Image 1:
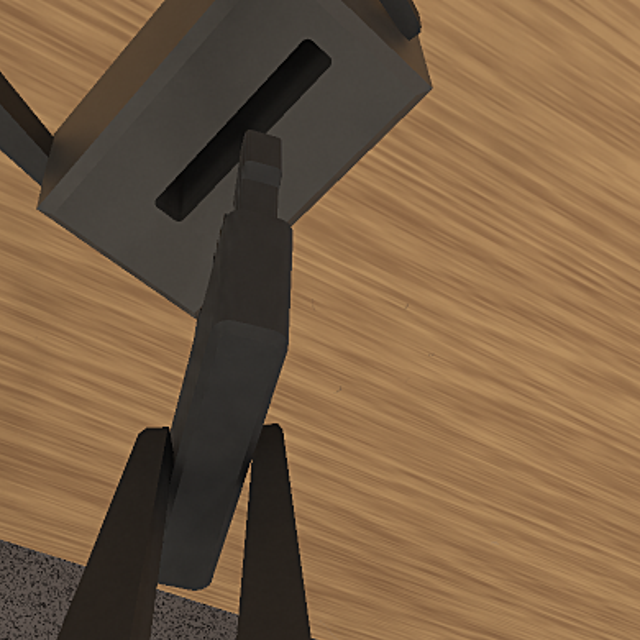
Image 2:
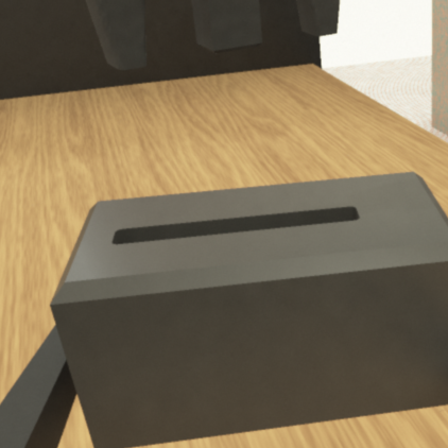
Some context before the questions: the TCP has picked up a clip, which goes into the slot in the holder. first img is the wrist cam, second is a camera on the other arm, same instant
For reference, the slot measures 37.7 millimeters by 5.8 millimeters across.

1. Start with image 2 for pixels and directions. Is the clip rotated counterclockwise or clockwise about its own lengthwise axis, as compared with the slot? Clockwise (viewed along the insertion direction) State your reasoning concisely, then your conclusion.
Across its leading end, its midline runs from (112, 66) to (329, 30)
Matched to the slot, that would run from (105, 51) to (349, 42)
So it's rolled about 27° counterclockwise
Final answer: counterclockwise
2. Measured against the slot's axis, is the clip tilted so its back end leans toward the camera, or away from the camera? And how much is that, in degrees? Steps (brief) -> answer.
If it were straight, the clip would be seen about 80° from end-on
It's seen about 76° from end-on
Its back end leans 80 - 76 = 4° toward the camera, so its leading end points away from the camera
Final answer: 4 deg toward
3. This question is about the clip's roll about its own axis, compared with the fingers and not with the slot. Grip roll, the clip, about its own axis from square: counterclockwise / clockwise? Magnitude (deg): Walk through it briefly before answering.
Across its leading end, its midline runs from (112, 66) to (329, 30)
Square in the fingers, that would run from (135, 74) to (305, 24)
So it's rolled about 19° clockwise
Final answer: 19 deg clockwise
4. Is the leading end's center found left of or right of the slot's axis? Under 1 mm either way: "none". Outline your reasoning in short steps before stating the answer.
Leading end at (230, 46), slot at (238, 224)
Gap along the axis ≈ 26.0 mm
Pushed straight in, it lands at (253, 220)
Its miss has a component of 15.4 px right
Scale that way ≈ 6.48 px/mm
Offset = 15.4 / 6.48 = 2.4 mm
Final answer: right
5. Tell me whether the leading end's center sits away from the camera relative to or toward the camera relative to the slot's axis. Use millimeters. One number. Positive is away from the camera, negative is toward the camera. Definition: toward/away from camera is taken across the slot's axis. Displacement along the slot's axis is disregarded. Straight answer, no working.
1.2
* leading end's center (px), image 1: (236, 238)
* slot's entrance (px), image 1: (239, 135)
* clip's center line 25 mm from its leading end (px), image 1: (225, 341)
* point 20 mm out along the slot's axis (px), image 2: (219, 94)
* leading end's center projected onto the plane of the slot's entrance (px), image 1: (236, 150)
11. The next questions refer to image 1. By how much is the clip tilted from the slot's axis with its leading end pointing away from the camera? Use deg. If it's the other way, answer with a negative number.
1
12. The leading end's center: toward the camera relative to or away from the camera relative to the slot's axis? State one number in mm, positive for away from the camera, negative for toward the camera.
2.6
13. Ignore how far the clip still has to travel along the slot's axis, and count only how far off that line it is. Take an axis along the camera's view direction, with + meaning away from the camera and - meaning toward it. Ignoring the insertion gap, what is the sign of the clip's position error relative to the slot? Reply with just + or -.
+
